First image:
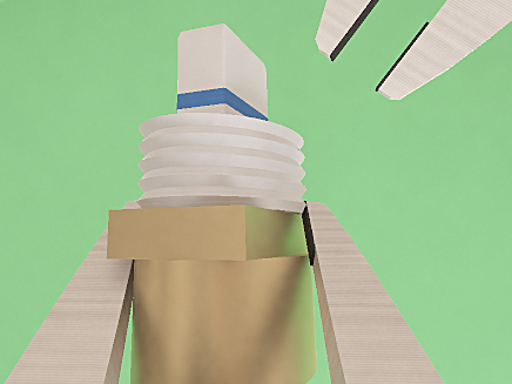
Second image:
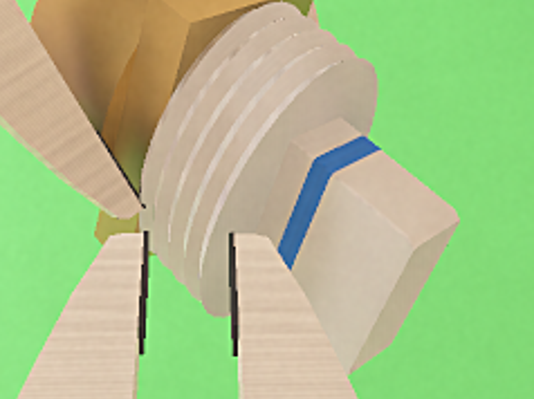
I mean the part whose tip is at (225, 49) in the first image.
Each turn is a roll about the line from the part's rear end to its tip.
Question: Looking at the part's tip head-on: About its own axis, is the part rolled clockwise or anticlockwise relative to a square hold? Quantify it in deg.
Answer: Clockwise, 23°
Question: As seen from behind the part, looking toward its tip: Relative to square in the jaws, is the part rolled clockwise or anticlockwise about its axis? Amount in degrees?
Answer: Anticlockwise, 23°
